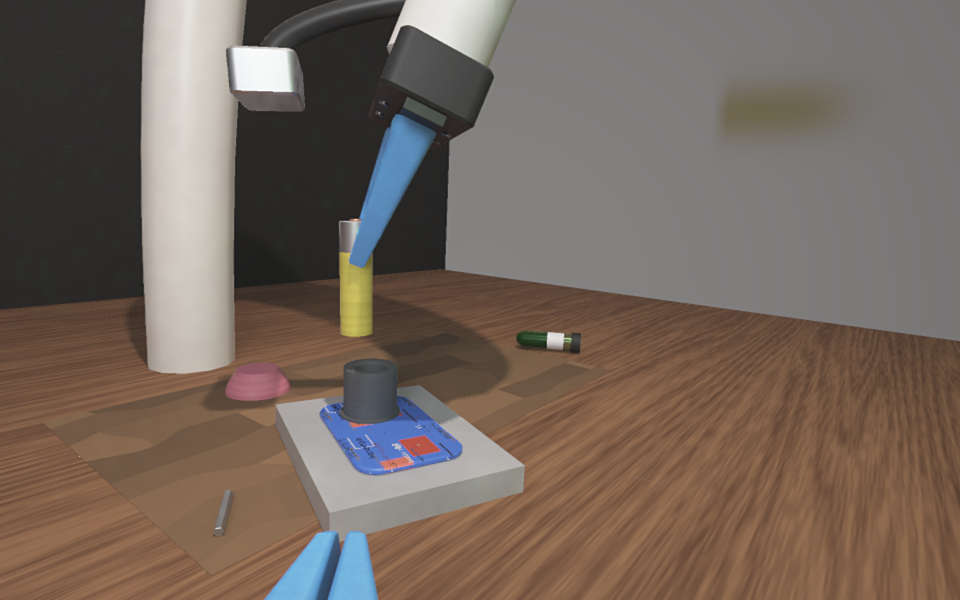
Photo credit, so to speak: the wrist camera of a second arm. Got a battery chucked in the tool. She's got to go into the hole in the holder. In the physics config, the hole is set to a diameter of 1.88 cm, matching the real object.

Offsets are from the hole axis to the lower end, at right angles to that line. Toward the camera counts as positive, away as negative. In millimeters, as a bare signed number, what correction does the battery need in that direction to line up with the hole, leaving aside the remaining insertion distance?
-5
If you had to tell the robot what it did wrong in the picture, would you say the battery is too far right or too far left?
I'd say it's too far left.
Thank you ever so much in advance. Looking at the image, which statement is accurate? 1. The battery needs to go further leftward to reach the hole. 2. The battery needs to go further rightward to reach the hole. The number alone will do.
2
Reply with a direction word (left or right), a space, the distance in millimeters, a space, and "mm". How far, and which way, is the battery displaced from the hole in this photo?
left 8 mm
